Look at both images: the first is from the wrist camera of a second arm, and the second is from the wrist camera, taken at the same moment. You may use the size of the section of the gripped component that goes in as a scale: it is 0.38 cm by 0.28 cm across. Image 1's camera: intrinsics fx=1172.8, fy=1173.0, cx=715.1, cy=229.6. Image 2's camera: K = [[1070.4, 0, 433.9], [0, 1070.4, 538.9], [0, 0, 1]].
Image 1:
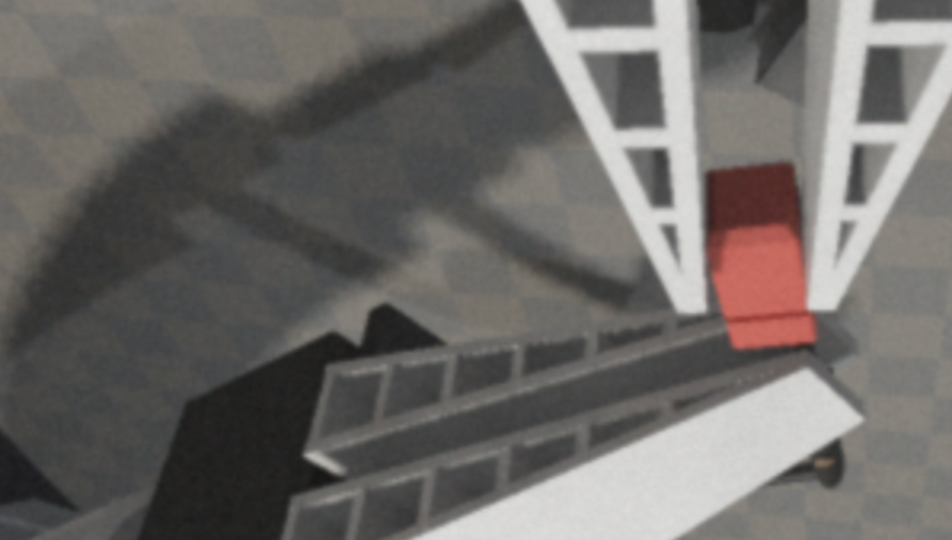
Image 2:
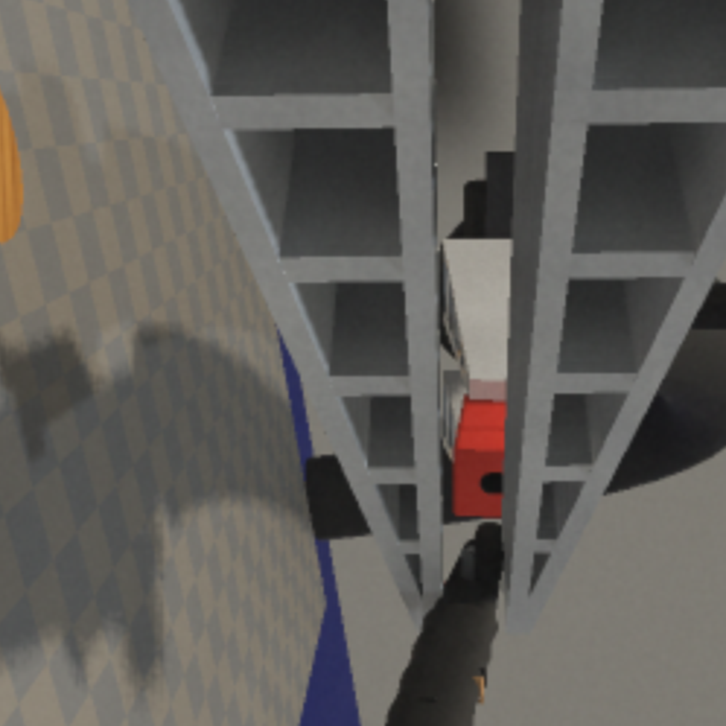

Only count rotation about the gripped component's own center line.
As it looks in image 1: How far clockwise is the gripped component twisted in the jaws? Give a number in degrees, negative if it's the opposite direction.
2
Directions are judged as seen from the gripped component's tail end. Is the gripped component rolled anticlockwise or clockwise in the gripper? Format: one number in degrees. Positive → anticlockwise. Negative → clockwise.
2
